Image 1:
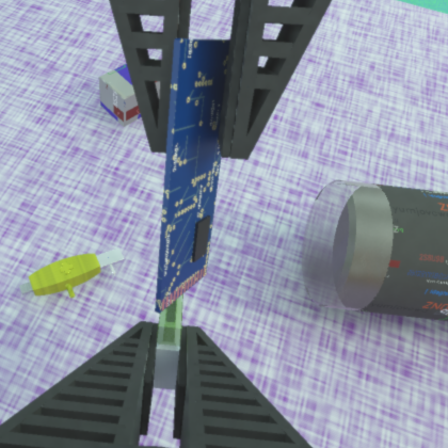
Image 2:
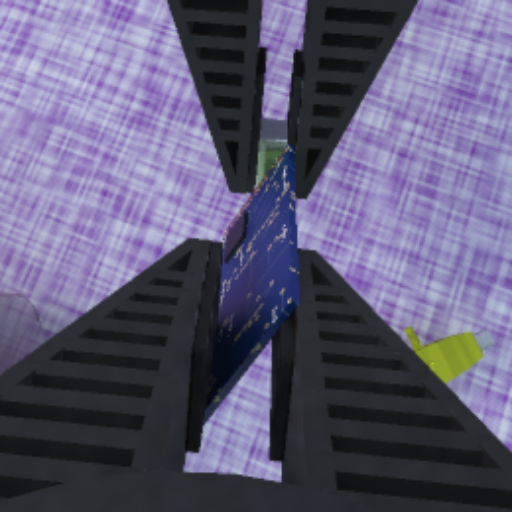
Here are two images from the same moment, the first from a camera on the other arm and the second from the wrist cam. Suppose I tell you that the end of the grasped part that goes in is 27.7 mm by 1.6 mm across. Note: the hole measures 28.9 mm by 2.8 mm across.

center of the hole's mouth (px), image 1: (172,296)
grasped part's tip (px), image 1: (182,292)
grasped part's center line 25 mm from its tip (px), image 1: (190,216)
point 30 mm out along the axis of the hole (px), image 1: (180,211)
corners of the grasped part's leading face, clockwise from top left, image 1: (154,312), (201,273), (206,275), (159,314)
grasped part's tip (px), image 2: (258,190)
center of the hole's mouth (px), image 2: (267,213)
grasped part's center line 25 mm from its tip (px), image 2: (254,237)
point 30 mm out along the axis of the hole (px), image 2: (264,272)
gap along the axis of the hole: 7.5 mm
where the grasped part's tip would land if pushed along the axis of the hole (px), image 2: (259,178)
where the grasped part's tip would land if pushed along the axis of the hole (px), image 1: (180,312)

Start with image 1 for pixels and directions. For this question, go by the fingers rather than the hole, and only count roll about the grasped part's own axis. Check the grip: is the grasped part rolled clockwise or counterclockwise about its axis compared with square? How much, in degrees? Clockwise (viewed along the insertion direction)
29.1° clockwise

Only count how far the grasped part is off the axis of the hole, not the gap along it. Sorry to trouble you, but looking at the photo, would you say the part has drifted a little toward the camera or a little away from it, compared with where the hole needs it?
toward

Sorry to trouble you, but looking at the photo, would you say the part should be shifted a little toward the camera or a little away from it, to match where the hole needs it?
away

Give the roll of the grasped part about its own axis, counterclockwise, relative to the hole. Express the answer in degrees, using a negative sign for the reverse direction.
-29.1

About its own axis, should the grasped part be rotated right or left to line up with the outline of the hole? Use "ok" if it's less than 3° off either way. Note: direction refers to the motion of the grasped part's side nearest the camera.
right

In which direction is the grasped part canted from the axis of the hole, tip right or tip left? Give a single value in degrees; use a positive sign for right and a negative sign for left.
0.0

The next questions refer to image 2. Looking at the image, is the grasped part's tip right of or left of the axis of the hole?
left

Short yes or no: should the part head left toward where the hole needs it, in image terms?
No
